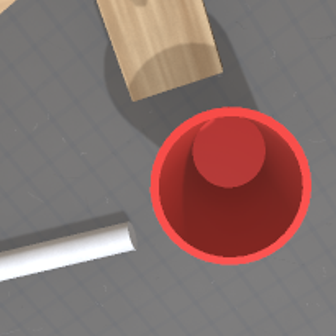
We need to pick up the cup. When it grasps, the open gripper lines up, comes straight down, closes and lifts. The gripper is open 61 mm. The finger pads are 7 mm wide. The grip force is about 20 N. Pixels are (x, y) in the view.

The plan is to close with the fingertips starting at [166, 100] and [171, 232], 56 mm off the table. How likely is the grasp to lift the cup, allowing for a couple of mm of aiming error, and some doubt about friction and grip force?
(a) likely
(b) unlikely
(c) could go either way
b
